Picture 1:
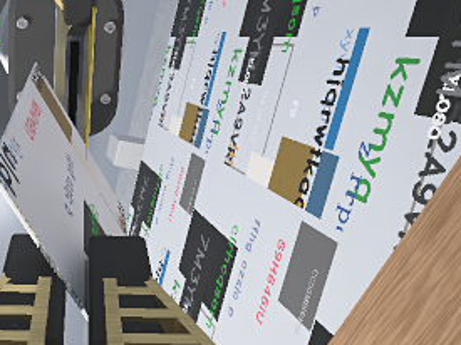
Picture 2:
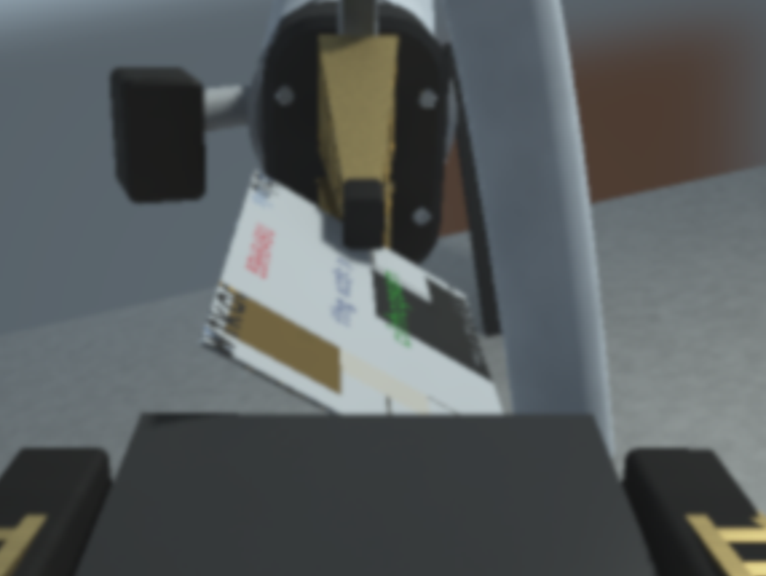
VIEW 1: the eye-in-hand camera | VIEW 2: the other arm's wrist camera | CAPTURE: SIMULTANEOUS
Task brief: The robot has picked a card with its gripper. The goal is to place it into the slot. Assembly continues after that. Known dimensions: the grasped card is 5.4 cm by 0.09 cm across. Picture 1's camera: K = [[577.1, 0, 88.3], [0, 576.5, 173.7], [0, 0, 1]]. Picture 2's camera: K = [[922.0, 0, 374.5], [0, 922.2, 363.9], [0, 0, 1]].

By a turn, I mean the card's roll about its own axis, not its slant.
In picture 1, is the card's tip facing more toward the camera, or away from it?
Away

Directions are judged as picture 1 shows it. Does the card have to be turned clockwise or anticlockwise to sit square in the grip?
Clockwise
